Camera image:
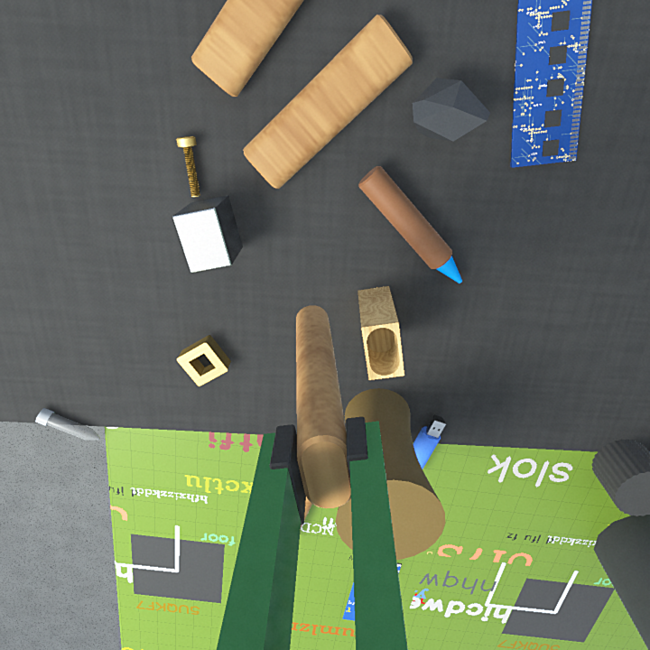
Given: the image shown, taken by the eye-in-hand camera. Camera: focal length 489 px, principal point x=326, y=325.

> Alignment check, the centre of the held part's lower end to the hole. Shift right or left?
Right

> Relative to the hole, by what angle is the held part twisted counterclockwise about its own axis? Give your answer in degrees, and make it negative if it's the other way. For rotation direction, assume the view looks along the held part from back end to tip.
0
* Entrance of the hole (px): x=383, y=352

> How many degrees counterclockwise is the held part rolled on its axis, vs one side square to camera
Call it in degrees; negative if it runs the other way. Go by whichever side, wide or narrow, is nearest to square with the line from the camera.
5
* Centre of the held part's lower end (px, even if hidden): x=314, y=331
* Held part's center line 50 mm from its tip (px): x=319, y=395
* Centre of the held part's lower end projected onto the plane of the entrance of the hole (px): x=316, y=307

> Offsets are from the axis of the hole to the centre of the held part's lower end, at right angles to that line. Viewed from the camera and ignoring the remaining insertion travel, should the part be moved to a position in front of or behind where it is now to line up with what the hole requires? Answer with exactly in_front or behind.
behind
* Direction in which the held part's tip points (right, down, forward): [-0.06, -0.43, 0.90]
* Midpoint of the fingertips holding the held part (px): x=325, y=451
